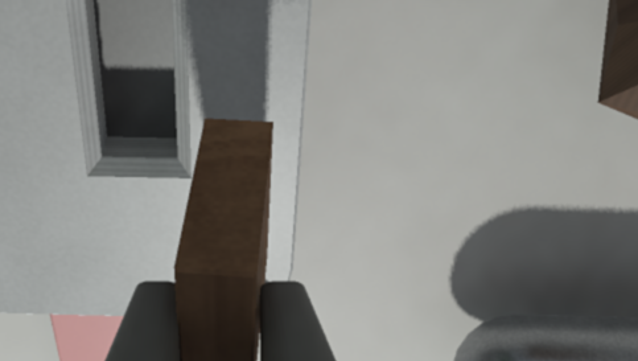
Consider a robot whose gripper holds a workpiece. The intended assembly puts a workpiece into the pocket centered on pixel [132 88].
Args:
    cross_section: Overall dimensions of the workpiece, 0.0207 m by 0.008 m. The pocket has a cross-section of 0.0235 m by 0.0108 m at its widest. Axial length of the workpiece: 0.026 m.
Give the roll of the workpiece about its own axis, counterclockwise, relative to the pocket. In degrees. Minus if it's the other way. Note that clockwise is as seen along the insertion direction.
0
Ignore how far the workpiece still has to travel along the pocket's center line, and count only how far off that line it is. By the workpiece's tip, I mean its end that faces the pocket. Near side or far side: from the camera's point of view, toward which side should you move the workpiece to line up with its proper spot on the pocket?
Near side
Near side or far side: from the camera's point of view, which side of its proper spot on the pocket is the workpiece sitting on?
Far side
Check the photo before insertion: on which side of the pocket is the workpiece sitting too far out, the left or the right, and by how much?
The right, 15.1 mm
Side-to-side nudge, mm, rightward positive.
-15.1 mm
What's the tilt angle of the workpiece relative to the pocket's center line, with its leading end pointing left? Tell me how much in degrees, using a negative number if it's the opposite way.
-3
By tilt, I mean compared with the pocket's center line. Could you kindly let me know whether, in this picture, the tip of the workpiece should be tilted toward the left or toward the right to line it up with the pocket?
The tip should be tilted toward the left.
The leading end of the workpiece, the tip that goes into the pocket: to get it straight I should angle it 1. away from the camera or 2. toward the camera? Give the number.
1
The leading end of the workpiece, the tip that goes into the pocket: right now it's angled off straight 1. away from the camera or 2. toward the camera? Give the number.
2
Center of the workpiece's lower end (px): (238, 190)
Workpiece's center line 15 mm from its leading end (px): (226, 272)
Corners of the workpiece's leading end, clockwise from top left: (204, 116), (273, 120), (267, 254), (207, 250)
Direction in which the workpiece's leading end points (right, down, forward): [0.10, -0.71, 0.69]
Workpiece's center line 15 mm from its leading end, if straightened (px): (235, 266)
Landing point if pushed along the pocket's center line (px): (240, 133)
